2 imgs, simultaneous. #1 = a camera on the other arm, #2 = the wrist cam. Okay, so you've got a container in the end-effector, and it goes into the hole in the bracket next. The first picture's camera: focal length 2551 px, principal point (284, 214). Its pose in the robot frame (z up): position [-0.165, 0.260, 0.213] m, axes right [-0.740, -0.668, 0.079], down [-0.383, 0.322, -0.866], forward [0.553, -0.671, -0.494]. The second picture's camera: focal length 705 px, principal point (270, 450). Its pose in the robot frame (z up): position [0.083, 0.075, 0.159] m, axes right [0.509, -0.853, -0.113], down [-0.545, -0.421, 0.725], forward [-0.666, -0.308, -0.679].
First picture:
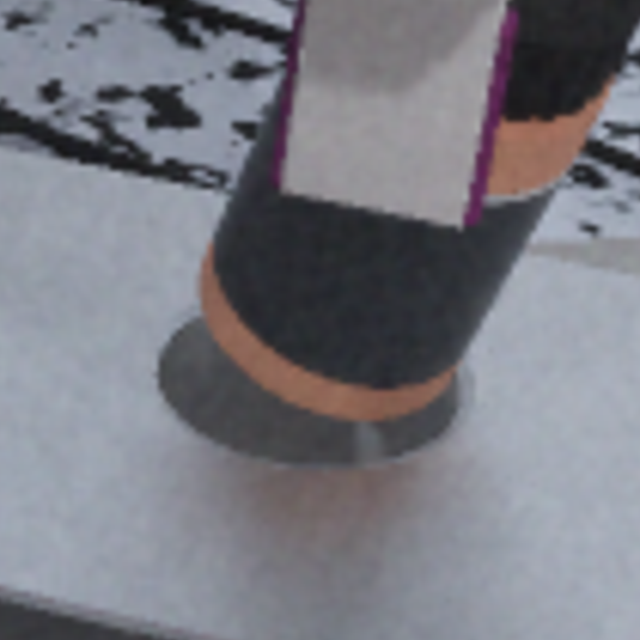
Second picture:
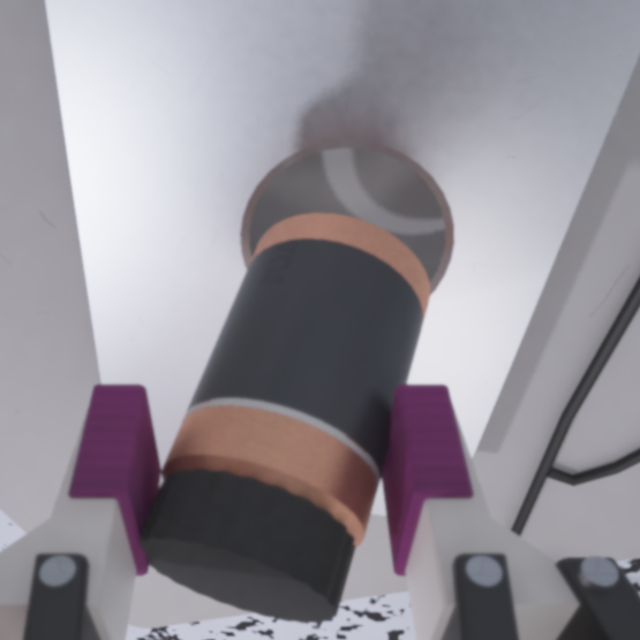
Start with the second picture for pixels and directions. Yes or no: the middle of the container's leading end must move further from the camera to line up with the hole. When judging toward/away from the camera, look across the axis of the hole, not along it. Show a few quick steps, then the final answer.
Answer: The second picture: leading end at (342, 275), hole at (345, 246)
The first picture: leading end at (325, 320), hole at (309, 373)
Let g be the gap along the axis, d the offset away from the second picture's camera, and s the offset to the right in the second picture
s ≈ -0.1 mm
In the second picture it looks 5.6 mm out along the axis: 0.51 g + 0.86 d = 5.6
In the first picture it looks 7.2 mm out along the axis: 0.84 g - 0.07 d + 0.54 s = 7.2
Solving: g = 8.7 mm, d = 1.3 mm
Answer: no

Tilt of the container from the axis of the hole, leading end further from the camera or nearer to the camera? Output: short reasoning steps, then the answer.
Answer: If it were straight, the container would be seen about 33° from end-on
It's seen about 50° from end-on
Its tail end leans 50 - 33 = 17° further from the camera, so its leading end points nearer to the camera
Answer: nearer

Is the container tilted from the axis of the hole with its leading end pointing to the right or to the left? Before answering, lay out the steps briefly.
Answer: Leading end at (342, 275)
50 mm back along its center line: (267, 489)
If it were straight, that would be at (328, 452)
The difference has a component of 61.0 px to the left
At about 6.02 px/mm, that's 61.0 / 6.02 = 10.1 mm
Its tail end leans asin(10.1 / 50) = 12° that way, so its leading end points to the right
Answer: right
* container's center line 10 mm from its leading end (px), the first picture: (350, 271)
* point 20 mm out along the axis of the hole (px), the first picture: (322, 245)
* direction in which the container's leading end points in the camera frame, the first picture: [-0.31, 0.67, 0.67]
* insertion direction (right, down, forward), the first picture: [-0.08, 0.87, 0.49]
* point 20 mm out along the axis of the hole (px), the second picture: (341, 301)
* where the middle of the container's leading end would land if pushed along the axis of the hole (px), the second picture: (344, 252)
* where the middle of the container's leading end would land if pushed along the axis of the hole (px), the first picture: (320, 375)

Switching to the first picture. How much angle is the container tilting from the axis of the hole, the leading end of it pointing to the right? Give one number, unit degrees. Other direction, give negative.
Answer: -15

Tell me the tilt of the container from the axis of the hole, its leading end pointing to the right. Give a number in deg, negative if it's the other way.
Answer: -15

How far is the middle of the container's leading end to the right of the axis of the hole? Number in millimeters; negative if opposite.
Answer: 1.4

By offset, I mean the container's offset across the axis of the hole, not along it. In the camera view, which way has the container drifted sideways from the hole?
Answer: To the right
